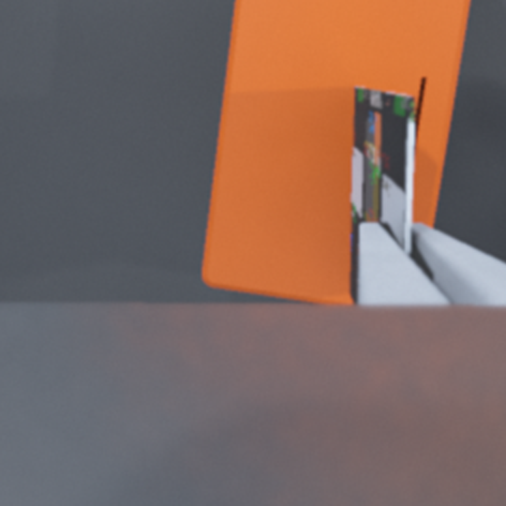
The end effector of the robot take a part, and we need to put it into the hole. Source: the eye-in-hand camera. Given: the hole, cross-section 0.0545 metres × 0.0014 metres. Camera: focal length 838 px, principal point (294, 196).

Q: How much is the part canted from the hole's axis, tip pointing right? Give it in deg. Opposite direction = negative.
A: -5

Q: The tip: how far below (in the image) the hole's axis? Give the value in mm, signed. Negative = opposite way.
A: 2.4

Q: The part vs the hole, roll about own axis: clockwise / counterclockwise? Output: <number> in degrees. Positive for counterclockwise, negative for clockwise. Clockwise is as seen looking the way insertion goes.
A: 7

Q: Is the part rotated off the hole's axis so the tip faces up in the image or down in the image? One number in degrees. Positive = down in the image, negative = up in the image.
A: 0
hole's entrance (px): (407, 182)
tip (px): (353, 191)
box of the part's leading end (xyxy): [349, 91, 357, 288]
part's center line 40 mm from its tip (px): (371, 218)
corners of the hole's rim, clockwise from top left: (420, 80), (426, 81), (394, 281), (389, 281)
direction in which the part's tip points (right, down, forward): [-0.03, -0.15, 0.99]

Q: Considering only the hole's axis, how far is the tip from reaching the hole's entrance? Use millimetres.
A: Hard to tell when looking along the axis: about 0 to 19 mm. A side view would settle it.
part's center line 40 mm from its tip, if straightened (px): (355, 217)
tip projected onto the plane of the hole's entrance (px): (353, 191)
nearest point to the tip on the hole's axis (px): (407, 183)
